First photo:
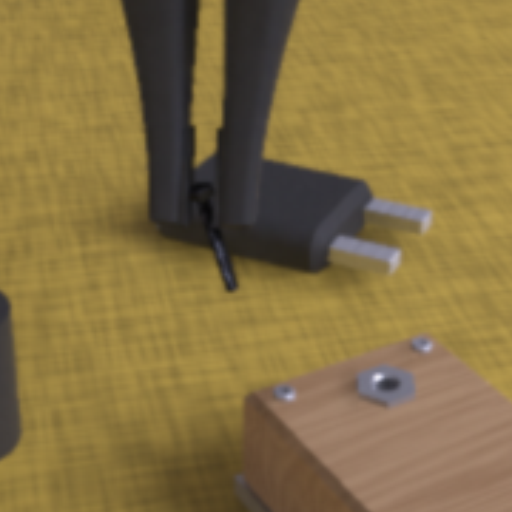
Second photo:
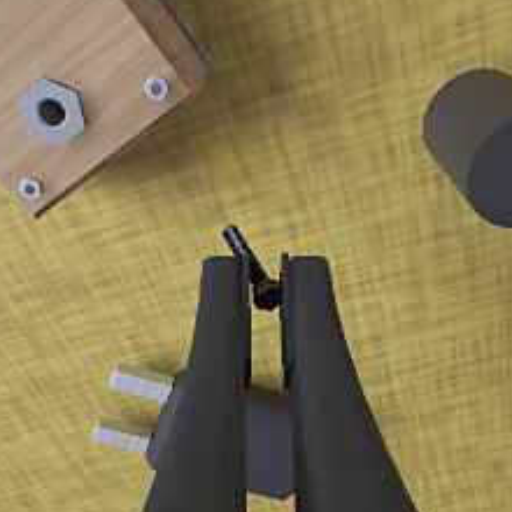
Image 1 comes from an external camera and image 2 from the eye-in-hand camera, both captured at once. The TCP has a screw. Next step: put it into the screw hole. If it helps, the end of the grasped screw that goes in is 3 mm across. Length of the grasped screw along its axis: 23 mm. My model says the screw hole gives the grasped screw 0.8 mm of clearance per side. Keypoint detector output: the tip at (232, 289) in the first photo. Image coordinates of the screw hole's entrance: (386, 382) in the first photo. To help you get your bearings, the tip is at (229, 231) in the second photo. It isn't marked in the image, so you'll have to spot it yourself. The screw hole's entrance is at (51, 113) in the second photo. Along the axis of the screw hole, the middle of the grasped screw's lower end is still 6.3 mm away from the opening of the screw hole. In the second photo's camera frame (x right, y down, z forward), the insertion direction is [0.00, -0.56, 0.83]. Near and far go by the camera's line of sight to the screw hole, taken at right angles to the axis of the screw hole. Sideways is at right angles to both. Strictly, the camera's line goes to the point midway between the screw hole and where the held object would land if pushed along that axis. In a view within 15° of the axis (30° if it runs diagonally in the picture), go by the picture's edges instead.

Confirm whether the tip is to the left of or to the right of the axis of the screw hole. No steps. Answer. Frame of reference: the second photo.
right
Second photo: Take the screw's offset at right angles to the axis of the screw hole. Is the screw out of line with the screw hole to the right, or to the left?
right
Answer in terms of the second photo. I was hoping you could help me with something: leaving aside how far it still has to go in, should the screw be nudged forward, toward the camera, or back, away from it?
forward
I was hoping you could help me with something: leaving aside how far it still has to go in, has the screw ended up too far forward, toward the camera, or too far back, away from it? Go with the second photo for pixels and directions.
back
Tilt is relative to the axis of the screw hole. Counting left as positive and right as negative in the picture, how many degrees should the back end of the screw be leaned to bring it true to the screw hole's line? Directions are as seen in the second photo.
15°
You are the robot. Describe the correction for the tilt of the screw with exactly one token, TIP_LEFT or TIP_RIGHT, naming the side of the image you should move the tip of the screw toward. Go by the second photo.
TIP_RIGHT
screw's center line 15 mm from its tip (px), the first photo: (210, 223)
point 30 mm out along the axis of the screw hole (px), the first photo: (393, 241)
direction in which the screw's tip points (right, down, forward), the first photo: [0.26, 0.88, 0.39]
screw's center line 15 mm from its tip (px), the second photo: (254, 272)
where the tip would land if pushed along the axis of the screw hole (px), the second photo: (229, 216)
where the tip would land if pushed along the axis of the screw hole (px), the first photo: (233, 316)
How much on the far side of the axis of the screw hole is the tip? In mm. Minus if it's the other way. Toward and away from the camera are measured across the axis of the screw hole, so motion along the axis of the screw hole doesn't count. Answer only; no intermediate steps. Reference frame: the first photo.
21.6
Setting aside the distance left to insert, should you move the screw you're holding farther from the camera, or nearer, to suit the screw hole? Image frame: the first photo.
Nearer
